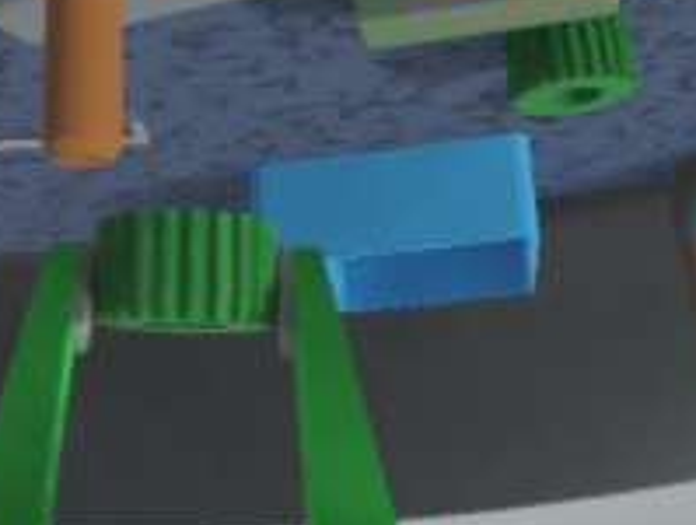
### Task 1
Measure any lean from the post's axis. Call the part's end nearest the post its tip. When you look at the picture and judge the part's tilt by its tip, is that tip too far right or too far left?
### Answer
The tip is too far right.
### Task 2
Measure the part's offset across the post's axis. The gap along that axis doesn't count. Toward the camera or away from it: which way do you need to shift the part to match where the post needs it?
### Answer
Toward
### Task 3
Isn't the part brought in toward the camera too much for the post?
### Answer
No
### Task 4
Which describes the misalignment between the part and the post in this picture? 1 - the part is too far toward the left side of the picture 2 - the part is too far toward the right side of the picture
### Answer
2
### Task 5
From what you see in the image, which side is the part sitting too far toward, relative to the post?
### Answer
The right
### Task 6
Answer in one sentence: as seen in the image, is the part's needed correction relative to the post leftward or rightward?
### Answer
Its needed correction is leftward.
